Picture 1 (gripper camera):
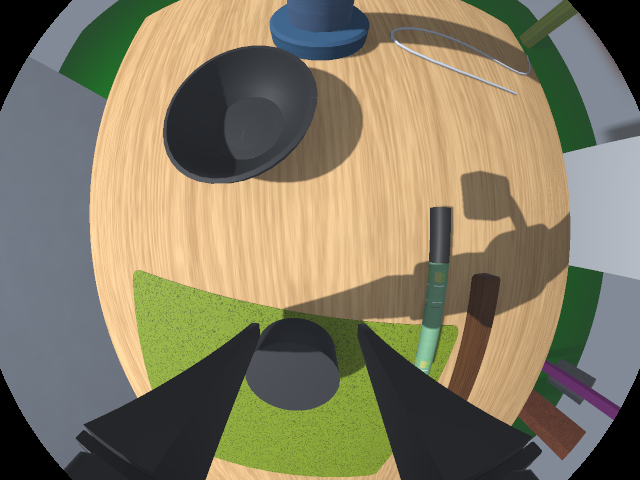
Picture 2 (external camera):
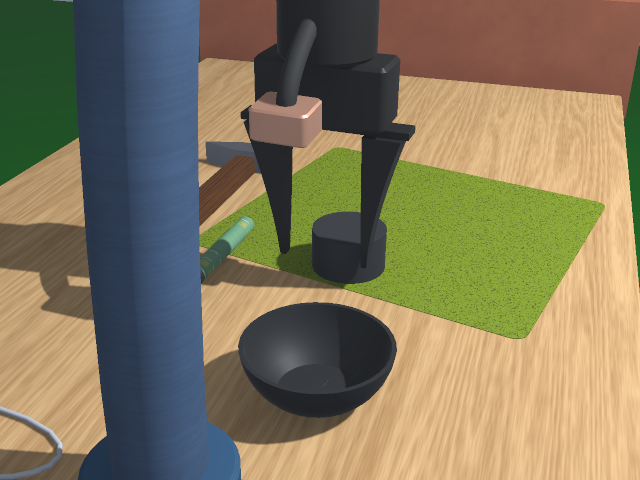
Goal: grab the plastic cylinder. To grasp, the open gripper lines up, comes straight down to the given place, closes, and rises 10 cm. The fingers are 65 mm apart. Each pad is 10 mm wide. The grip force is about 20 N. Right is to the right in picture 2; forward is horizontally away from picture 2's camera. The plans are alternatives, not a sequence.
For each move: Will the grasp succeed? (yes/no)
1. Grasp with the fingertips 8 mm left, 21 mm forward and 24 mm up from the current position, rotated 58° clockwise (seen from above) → no
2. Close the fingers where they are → no
